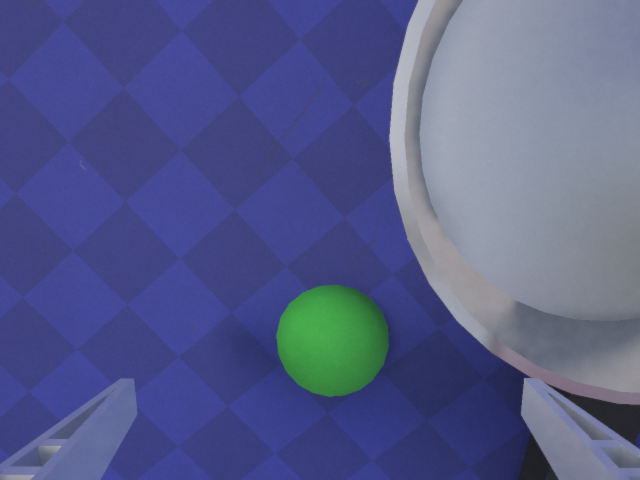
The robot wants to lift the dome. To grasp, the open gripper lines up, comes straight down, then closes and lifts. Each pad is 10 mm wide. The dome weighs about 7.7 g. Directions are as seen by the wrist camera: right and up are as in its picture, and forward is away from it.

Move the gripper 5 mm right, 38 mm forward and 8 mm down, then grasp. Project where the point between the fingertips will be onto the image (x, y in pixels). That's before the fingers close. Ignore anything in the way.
(340, 384)

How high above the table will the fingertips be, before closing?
11 mm

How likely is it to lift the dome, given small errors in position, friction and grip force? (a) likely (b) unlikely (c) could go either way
b

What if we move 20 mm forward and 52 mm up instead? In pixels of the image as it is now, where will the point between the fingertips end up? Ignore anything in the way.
(326, 185)

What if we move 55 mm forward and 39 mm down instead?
(325, 459)

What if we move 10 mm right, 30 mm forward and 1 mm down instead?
(360, 368)

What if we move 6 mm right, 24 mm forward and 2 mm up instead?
(349, 362)

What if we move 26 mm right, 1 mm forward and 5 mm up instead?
(436, 373)

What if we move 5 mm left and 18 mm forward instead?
(309, 375)
